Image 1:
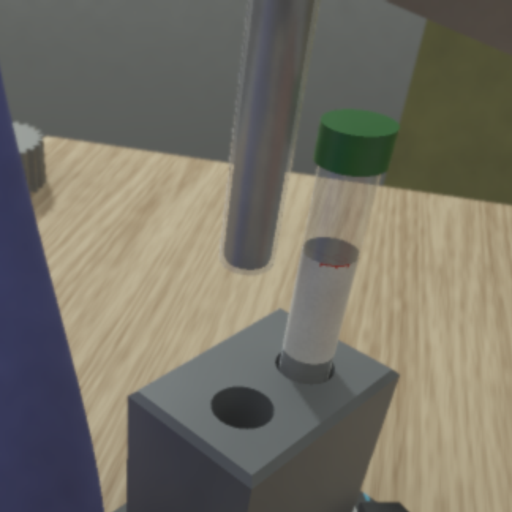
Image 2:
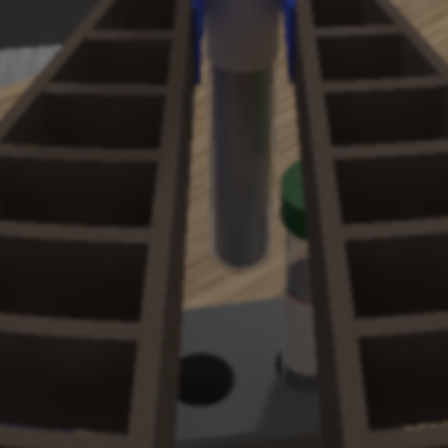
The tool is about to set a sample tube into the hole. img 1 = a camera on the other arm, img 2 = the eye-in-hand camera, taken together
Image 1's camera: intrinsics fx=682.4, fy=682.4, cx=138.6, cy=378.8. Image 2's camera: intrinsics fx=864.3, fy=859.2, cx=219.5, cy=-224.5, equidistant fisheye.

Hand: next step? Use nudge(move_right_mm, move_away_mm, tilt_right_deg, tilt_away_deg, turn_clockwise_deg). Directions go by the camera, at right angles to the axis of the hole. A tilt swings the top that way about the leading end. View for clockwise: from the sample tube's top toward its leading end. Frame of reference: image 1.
nudge(3.5, -14.8, 0, -1, 0)
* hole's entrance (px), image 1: (242, 407)
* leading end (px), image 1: (246, 262)
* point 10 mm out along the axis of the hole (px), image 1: (248, 369)
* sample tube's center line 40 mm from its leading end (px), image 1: (277, 46)
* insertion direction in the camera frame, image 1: [-0.02, 0.77, 0.64]
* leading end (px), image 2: (240, 253)
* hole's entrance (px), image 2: (200, 379)
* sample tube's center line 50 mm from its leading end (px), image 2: (242, 39)
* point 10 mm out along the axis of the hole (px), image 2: (198, 353)
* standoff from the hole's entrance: 25.3 mm
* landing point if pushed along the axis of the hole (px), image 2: (242, 327)
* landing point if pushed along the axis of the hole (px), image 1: (232, 361)

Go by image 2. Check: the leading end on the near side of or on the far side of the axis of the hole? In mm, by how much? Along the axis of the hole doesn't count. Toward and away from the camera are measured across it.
far side, 12.5 mm
